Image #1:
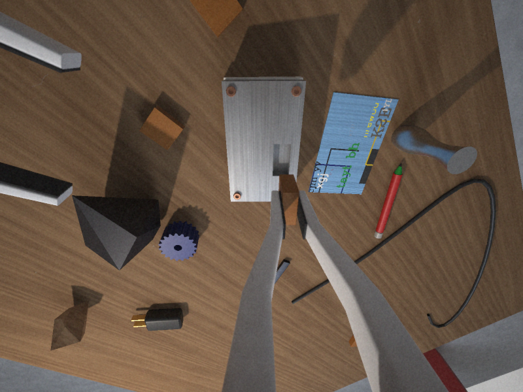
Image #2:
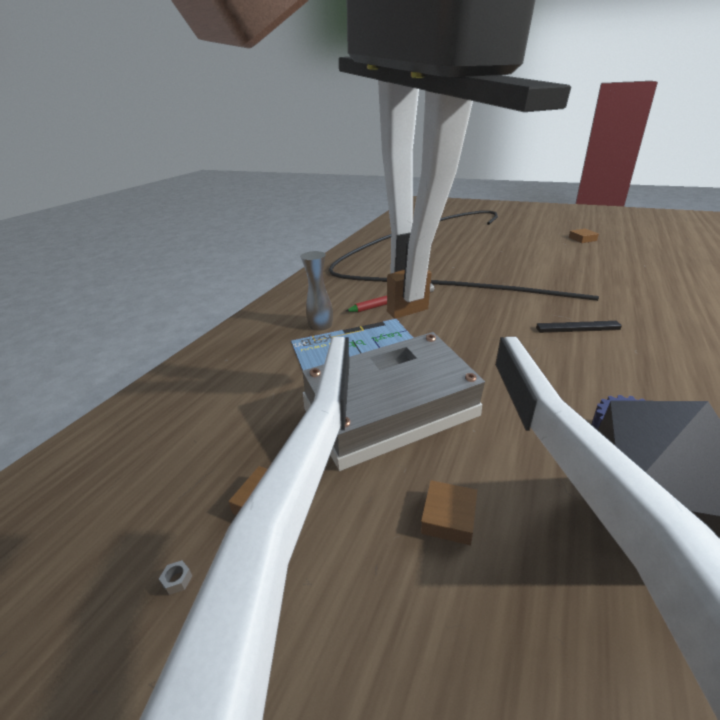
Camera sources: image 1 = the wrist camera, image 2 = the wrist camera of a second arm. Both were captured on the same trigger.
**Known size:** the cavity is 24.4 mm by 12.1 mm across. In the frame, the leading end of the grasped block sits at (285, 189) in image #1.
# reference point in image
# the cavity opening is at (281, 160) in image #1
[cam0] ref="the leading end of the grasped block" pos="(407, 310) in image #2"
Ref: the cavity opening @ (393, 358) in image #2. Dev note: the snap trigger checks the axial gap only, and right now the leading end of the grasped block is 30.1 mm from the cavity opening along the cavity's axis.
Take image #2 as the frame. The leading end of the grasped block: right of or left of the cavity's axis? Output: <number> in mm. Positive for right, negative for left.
6
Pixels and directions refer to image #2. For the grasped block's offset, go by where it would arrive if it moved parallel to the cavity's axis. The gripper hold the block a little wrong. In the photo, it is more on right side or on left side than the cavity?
Right side
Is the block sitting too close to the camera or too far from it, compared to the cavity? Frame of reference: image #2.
Too far
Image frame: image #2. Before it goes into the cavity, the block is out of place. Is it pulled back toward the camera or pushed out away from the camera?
Pushed out
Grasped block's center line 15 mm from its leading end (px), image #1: (288, 202)
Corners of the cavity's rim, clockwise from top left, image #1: (273, 143), (291, 143), (288, 176), (272, 176)
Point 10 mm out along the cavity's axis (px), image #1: (282, 166)
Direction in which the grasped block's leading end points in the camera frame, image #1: [0.01, -0.49, 0.87]
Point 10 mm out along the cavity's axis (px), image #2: (394, 344)
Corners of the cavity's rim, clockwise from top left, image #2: (369, 357), (406, 346), (417, 358), (379, 370)
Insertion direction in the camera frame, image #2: [0.00, 0.79, 0.61]
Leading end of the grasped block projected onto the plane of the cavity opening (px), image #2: (404, 354)
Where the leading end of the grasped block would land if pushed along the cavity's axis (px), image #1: (281, 169)
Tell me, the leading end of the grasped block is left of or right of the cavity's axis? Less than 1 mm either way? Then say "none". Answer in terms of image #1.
Left
